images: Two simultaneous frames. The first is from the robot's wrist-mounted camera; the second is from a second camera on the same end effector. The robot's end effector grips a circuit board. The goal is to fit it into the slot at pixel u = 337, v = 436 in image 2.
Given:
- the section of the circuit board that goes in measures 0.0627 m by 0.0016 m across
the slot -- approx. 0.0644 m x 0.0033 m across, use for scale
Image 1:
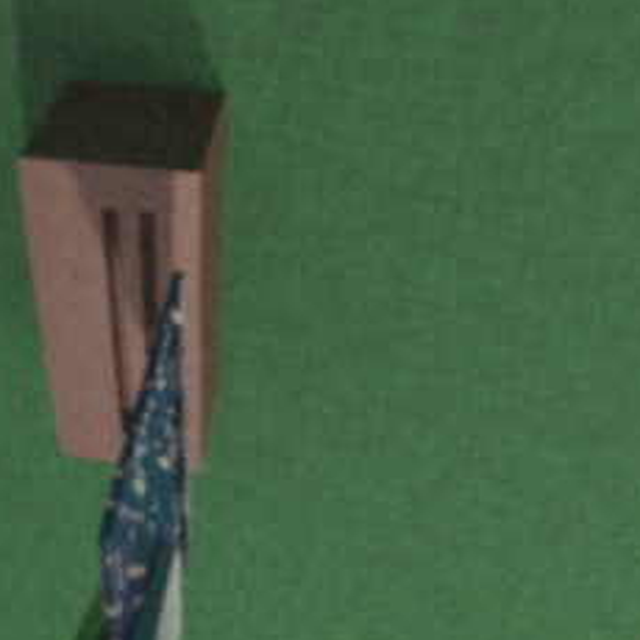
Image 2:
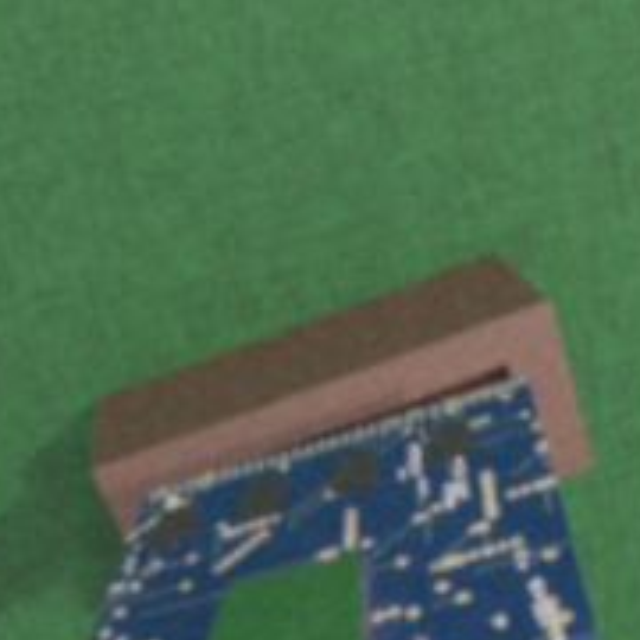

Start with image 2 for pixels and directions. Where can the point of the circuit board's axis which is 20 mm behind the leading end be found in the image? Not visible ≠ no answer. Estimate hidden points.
(325, 504)
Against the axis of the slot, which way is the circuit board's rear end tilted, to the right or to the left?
left
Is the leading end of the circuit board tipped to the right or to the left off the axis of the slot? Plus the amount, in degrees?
right, 11.5°
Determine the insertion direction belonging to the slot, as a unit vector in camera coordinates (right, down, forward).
[-0.26, -0.28, 0.93]
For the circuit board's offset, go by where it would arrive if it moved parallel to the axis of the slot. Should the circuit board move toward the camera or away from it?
away
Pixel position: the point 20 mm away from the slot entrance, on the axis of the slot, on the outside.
(358, 488)
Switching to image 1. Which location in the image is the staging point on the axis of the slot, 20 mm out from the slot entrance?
(131, 407)
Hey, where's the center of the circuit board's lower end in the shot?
(182, 417)
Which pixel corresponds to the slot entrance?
(152, 338)
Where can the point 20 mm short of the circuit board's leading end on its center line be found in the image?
(168, 485)
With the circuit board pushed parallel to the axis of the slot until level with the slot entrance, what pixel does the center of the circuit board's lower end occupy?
(200, 339)
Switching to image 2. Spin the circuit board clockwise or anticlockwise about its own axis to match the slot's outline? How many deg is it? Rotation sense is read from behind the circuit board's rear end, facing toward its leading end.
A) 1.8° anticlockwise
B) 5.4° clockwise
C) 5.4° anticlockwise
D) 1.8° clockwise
D
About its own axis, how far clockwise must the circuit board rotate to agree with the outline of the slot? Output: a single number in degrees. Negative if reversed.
1.8
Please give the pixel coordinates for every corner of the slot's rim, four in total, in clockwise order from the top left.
(161, 492), (507, 363), (511, 379), (168, 508)
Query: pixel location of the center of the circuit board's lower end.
(332, 441)
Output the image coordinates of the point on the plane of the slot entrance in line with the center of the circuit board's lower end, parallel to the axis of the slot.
(311, 388)
